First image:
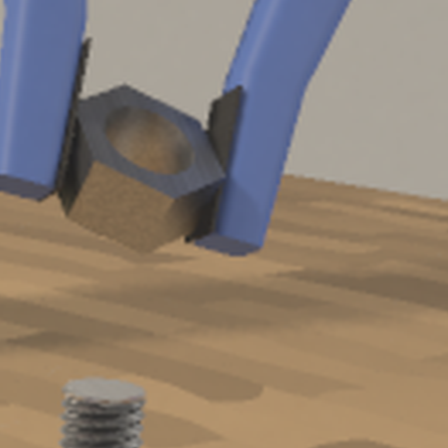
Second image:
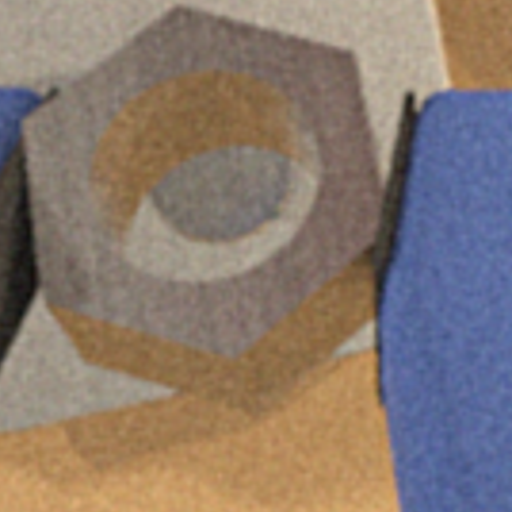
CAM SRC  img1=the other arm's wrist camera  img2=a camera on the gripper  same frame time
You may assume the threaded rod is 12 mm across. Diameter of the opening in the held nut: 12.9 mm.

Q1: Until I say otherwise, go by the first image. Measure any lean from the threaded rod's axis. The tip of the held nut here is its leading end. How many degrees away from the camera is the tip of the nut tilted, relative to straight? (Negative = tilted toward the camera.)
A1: 29°
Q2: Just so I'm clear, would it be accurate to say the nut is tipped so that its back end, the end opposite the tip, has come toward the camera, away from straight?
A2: Yes
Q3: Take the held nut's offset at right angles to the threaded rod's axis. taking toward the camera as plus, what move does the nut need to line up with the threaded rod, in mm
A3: +1 mm
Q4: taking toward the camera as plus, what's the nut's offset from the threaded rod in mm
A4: -1 mm
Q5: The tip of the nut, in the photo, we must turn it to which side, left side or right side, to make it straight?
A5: right
